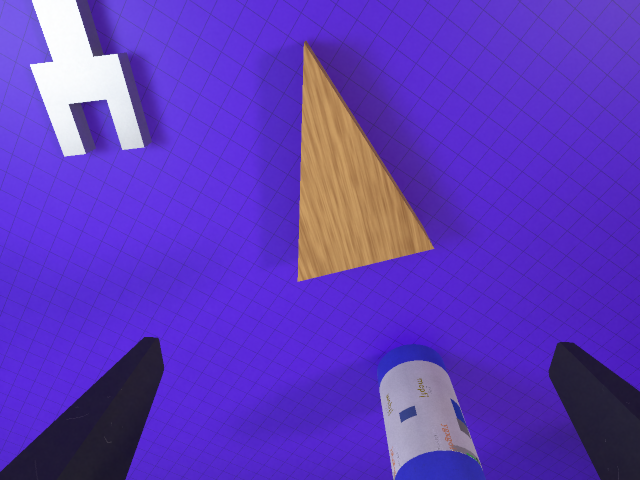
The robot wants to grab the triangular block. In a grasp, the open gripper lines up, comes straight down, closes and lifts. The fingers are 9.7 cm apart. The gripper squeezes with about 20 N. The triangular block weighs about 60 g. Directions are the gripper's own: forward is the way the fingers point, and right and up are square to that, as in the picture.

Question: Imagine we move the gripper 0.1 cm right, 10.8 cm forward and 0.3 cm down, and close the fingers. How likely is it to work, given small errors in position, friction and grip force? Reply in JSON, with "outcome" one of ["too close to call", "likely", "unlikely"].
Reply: {"outcome": "too close to call"}
